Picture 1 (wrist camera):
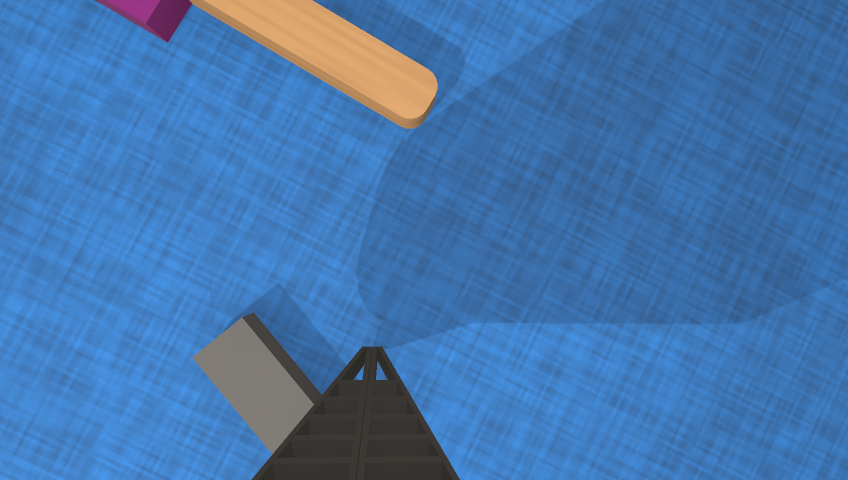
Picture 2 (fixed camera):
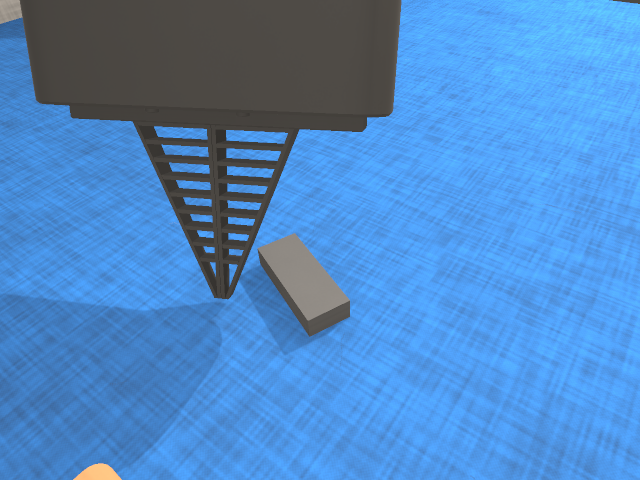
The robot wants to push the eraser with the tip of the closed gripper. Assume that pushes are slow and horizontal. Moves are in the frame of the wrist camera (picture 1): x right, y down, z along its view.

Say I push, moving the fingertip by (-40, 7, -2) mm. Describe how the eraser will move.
It slides, and turns counterclockwise by about 25° (seen from above).

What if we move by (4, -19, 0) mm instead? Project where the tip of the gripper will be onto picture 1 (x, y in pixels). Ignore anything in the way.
(384, 297)
